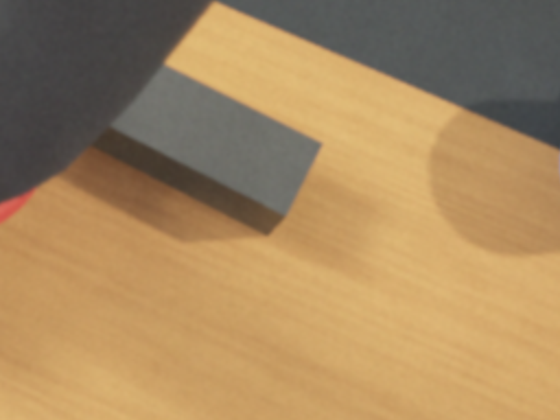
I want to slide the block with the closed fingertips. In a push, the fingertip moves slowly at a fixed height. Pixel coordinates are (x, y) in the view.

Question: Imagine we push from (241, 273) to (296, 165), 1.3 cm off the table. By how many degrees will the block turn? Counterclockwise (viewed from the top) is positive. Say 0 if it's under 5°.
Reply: 29
